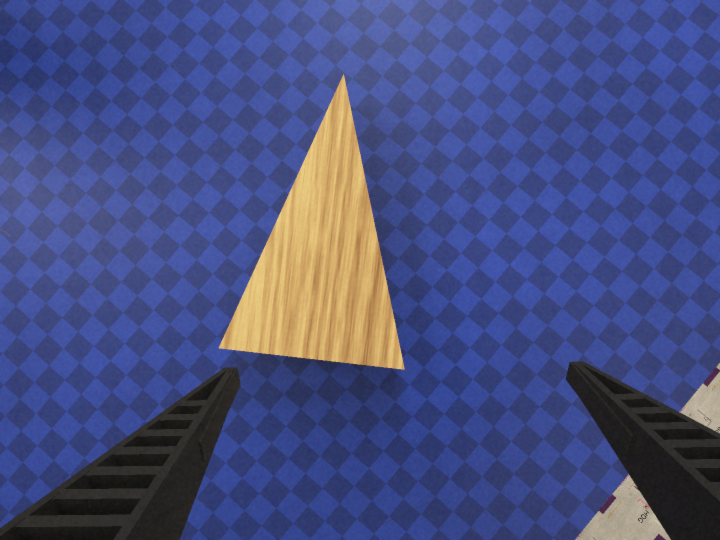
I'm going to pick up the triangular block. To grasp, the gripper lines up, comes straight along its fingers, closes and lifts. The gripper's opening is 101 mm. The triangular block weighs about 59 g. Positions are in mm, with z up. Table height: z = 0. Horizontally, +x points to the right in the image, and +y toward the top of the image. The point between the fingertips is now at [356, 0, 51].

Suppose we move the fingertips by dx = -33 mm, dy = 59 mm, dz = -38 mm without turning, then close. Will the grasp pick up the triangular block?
Yes

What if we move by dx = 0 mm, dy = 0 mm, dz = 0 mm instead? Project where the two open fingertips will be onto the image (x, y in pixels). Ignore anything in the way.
[239, 375] and [567, 370]

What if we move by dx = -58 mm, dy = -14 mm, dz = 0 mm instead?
[53, 419] and [376, 414]

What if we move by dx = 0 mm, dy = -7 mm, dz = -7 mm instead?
[246, 391] and [555, 387]
